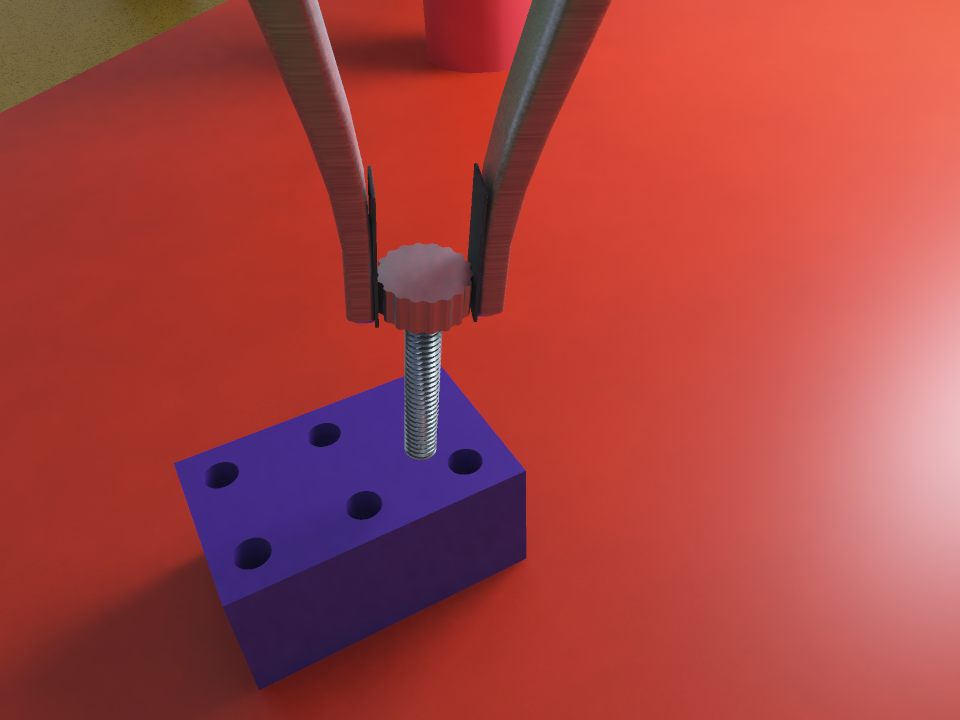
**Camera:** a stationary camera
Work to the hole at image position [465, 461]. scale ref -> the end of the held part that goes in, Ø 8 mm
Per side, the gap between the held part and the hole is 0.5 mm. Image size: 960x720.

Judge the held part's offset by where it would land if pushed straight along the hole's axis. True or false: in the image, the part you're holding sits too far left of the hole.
True

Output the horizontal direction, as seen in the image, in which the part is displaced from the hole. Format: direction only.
left

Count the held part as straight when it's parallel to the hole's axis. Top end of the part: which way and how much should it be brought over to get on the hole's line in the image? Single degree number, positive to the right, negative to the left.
-6°

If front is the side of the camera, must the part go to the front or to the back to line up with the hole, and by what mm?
To the back, 4.4 mm.

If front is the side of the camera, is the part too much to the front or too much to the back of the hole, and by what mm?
Too much to the front, 4.4 mm.

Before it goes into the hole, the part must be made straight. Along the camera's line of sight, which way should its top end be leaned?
Away from the camera

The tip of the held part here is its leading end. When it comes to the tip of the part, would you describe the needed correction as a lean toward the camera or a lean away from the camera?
Toward
